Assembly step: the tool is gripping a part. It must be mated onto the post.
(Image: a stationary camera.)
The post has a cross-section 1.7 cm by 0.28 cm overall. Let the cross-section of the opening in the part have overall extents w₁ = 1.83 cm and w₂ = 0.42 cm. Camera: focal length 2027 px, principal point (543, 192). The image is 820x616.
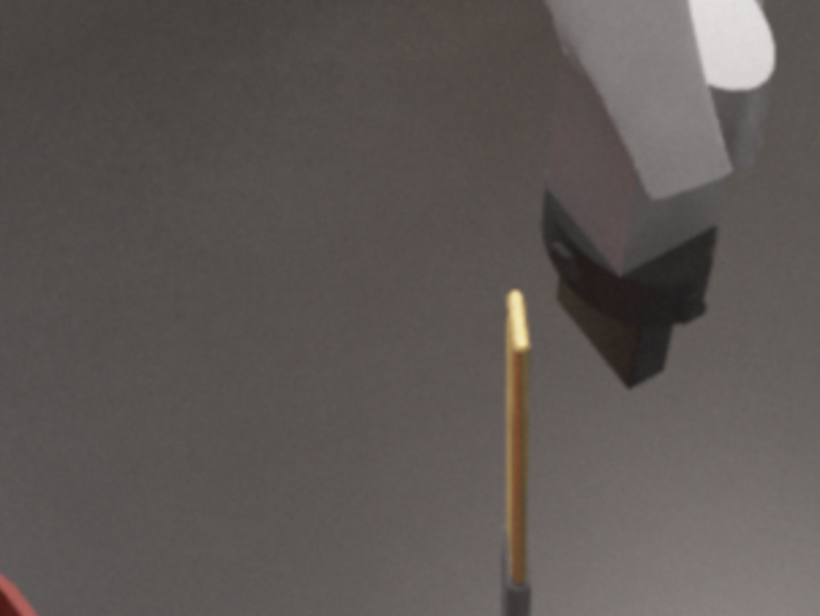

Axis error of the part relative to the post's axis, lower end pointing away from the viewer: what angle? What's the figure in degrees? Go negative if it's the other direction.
+19
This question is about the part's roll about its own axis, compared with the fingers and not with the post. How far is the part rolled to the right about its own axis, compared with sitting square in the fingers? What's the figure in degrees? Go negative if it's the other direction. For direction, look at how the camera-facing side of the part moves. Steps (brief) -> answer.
Across its lower end, its midline runs from (590, 344) to (627, 324)
Square in the fingers, that would run from (586, 334) to (631, 333)
So it's rolled about 31° to the right
So: +31
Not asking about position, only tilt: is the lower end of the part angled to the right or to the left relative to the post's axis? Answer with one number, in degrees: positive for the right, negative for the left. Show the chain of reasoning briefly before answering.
Lower end at (609, 334)
30 mm back along its center line: (627, 230)
If it were straight, that would be at (615, 186)
The difference has a component of 11.6 px to the right
At about 6.28 px/mm, that's 11.6 / 6.28 = 1.8 mm
Its tail end leans asin(1.8 / 30) = 3° that way, so its lower end points to the left
So: -3
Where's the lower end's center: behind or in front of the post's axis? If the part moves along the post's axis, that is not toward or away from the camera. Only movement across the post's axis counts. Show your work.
Lower end at (609, 334), post at (518, 318)
Gap along the axis ≈ 3.9 mm
Pushed straight on, it lands at (608, 352)
Its miss has a component of 31.7 px toward the viewer
Scale that way ≈ 3.56 px/mm
Offset = 31.7 / 3.56 = 8.9 mm
So: in front
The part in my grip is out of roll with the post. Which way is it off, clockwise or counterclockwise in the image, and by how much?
Counterclockwise, by 30°.
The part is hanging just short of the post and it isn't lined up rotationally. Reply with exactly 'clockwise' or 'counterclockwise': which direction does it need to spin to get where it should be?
clockwise
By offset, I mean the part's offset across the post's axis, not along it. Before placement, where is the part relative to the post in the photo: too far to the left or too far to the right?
It's too far to the right.
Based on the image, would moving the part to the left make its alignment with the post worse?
No
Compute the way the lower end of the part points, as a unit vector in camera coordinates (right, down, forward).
[-0.07, 0.60, 0.80]
